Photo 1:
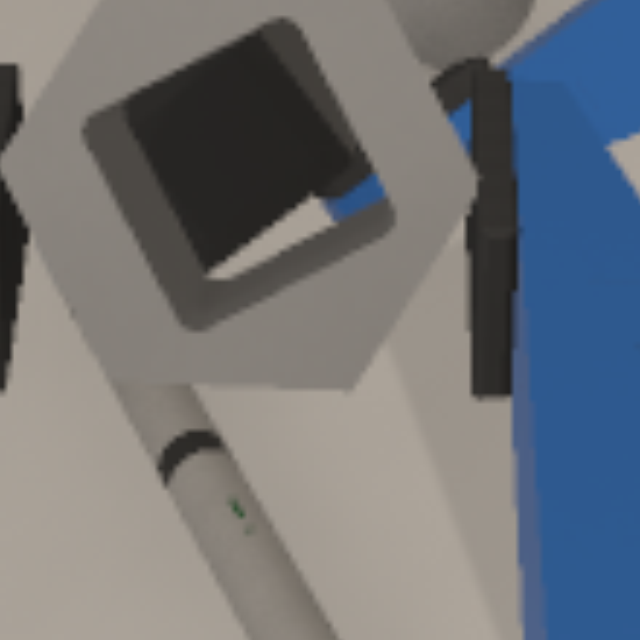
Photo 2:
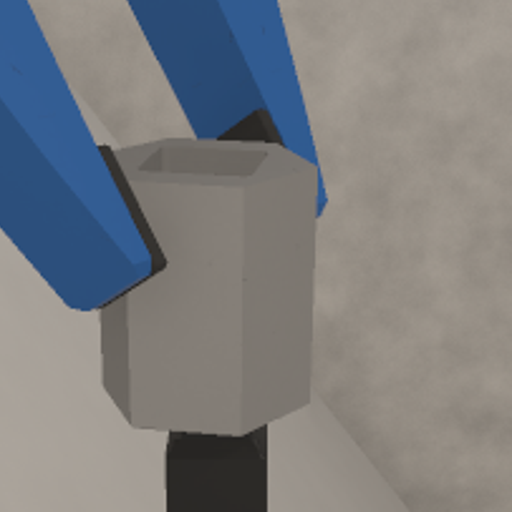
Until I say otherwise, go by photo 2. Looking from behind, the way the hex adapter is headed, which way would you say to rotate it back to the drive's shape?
Counterclockwise.
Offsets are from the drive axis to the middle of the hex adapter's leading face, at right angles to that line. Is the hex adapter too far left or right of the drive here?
left
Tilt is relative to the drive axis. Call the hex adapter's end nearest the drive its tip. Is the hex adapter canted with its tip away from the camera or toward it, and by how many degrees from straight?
Tip away from the camera, 2°
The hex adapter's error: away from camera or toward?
Toward the camera.
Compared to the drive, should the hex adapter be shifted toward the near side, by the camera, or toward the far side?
Toward the far side, 2.2 mm.
